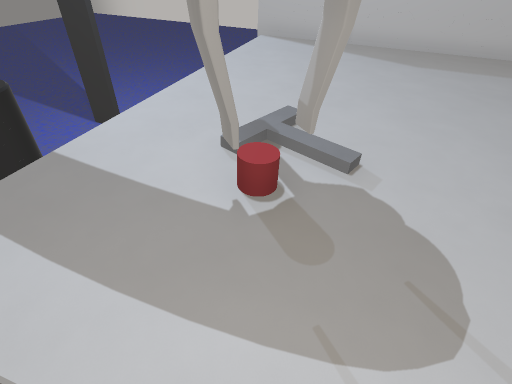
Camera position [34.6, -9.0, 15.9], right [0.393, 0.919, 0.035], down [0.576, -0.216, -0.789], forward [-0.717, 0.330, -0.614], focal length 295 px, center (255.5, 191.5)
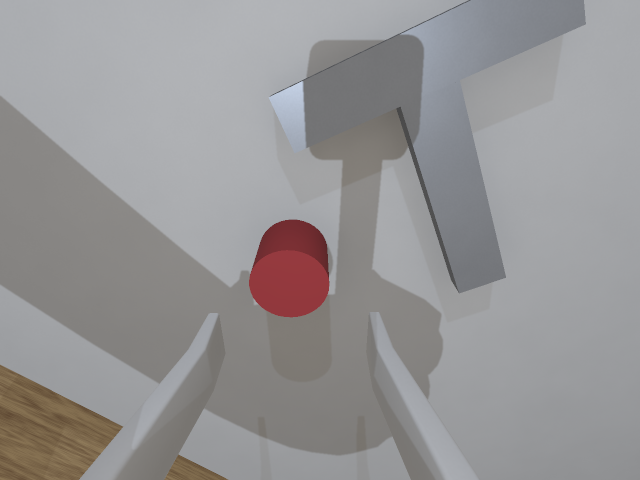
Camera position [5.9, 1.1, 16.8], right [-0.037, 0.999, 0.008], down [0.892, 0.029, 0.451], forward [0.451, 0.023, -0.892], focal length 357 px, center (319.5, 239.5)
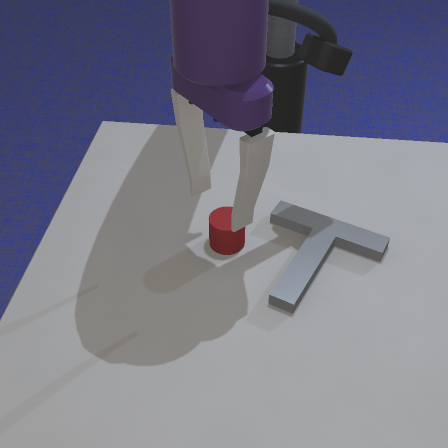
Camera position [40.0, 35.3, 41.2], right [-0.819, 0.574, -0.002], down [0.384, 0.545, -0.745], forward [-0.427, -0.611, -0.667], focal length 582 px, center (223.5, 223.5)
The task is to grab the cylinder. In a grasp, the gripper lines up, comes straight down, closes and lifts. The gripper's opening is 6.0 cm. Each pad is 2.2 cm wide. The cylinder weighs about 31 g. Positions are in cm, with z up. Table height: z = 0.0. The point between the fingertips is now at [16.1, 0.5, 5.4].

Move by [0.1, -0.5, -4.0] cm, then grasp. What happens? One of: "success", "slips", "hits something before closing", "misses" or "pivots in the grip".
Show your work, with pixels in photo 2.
Open fingertips: [231, 282] and [347, 281]
Their height above the table: 1.3 cm
Way in: clear.
The fingers overlap it by 2.0 cm from their tips.
Width at the pads: 3.5 cm
Once gripped, the pads press on it about 5° from head-on.
Weight: about 31 g
Center of mass: [291, 266], 1.0 cm horizontally from the middle of where it's gripped
The pads can hold that.
Answer: success

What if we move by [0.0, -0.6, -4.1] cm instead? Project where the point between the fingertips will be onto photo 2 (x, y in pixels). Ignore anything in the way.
[287, 279]

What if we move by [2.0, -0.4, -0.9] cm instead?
[288, 354]

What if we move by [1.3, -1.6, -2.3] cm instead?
[265, 322]

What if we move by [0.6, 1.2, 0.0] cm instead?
[324, 345]

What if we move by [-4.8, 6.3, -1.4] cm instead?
[458, 217]

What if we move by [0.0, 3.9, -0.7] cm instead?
[386, 325]

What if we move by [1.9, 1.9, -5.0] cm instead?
[333, 299]

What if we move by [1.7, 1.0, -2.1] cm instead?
[316, 332]
